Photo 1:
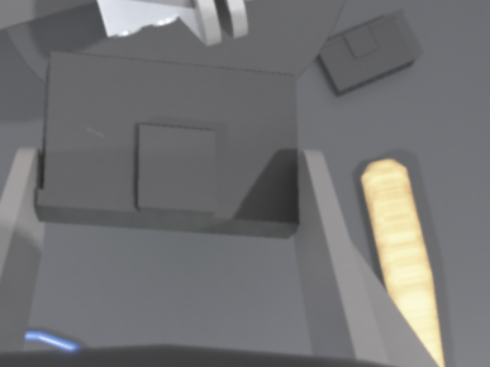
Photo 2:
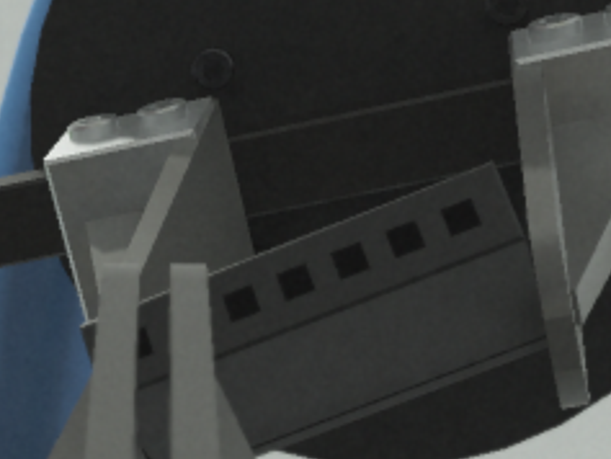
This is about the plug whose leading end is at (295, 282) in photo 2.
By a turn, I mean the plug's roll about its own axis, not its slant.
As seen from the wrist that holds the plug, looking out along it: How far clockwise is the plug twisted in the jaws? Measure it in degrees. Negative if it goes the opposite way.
12

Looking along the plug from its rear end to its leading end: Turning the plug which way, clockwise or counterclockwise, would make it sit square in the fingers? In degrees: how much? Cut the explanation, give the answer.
counterclockwise, 12°

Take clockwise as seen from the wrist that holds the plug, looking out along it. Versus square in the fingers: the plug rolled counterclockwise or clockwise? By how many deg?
clockwise, 12°

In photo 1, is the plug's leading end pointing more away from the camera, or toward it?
away

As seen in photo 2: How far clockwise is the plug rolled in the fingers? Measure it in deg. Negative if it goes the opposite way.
-12
